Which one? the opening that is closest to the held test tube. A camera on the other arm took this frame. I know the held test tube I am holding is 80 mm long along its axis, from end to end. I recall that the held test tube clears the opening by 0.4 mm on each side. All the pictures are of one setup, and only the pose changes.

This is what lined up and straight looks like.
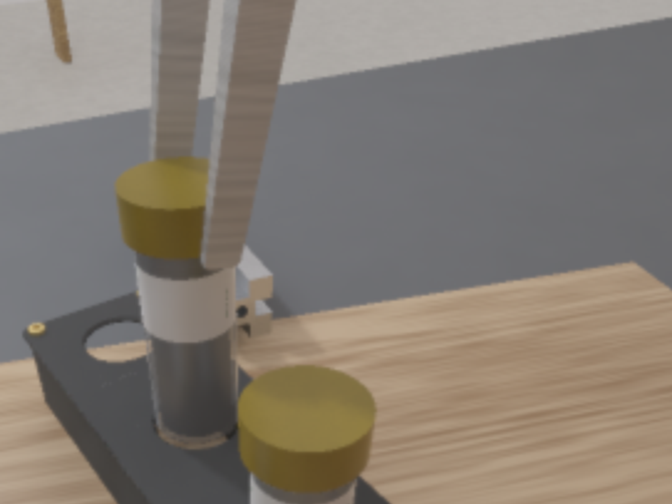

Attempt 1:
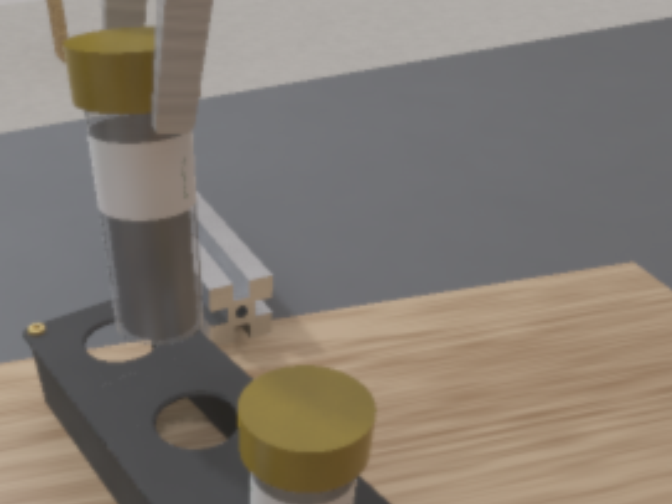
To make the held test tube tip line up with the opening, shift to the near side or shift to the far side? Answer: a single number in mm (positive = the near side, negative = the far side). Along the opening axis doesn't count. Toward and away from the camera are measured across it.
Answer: +12.2

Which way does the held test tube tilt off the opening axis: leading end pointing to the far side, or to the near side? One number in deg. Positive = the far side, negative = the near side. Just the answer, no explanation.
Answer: -4
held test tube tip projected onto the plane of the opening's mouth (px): (168, 398)

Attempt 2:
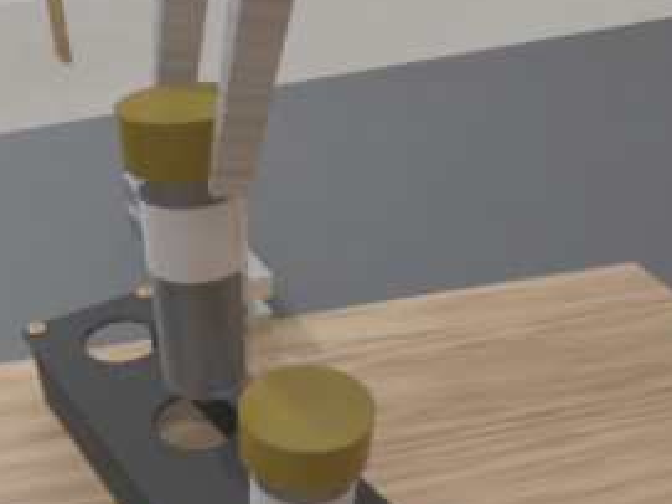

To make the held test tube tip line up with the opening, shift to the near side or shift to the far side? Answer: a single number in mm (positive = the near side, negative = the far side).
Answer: -3.7

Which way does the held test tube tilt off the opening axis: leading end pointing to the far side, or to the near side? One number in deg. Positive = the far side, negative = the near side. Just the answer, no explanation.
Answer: -2
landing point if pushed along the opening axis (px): (211, 424)

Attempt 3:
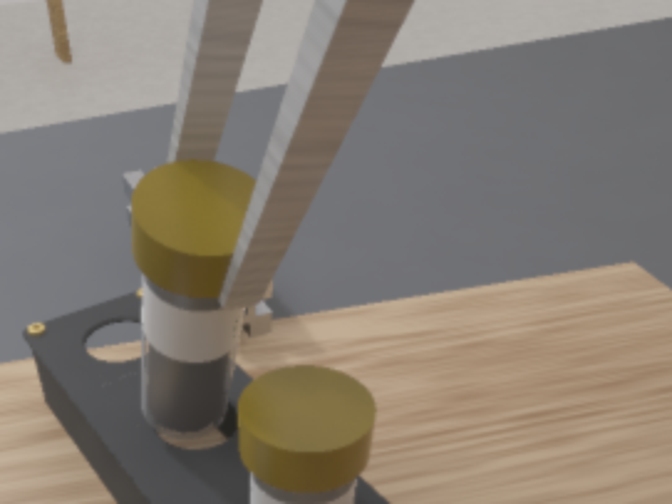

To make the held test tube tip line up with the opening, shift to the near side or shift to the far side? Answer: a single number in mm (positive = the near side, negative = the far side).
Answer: -1.5

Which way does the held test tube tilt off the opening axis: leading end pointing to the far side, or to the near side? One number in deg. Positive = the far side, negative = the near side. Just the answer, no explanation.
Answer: +16
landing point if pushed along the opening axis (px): (185, 422)

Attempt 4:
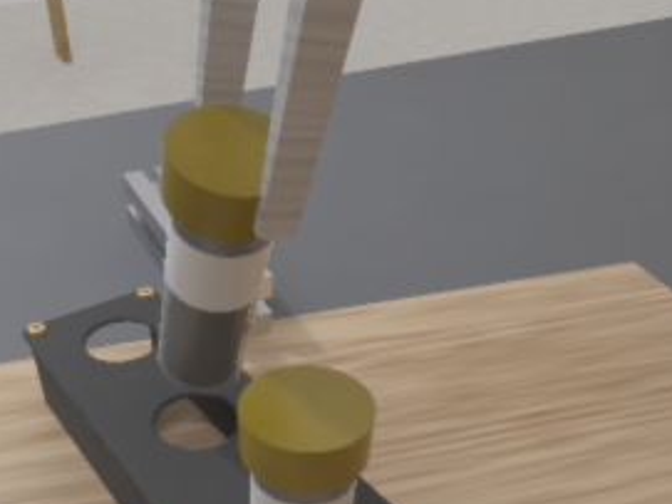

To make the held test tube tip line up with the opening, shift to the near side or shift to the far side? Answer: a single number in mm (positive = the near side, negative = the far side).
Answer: +8.6

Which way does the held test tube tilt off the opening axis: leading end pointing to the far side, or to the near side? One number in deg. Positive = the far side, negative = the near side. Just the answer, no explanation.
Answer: +17
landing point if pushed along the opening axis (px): (202, 401)

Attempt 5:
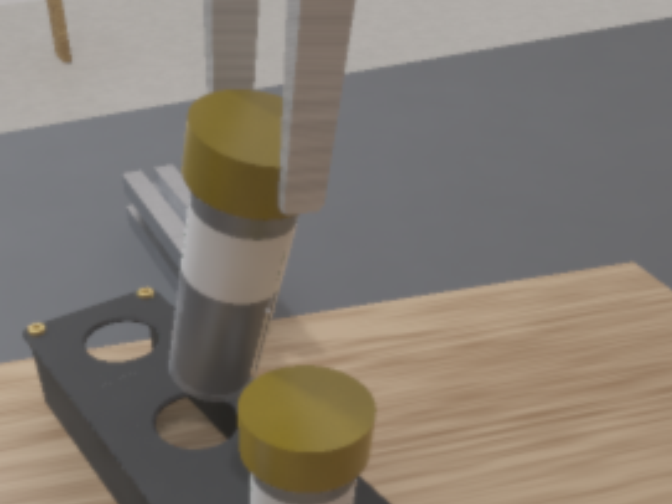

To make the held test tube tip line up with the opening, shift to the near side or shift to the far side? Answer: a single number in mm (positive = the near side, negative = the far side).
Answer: -1.5

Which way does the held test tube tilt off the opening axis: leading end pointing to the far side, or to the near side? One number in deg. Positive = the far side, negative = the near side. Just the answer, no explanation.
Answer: +10
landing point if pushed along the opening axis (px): (215, 420)

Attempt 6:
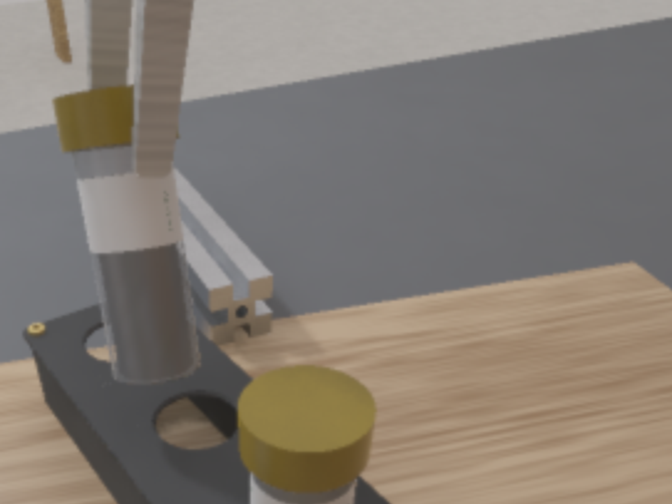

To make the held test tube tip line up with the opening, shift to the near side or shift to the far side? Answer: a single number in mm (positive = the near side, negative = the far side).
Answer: +1.4

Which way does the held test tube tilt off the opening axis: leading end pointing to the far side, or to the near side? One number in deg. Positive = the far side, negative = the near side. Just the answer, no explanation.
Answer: -21
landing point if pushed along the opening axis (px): (163, 418)

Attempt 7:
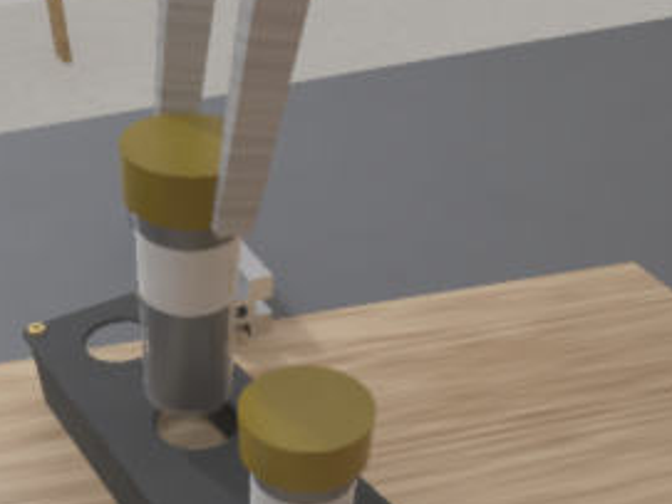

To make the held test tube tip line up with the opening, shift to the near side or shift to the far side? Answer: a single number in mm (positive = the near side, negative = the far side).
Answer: -1.0

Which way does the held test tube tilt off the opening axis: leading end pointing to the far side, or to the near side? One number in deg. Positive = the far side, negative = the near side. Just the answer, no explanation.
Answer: +6
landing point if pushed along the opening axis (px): (190, 420)
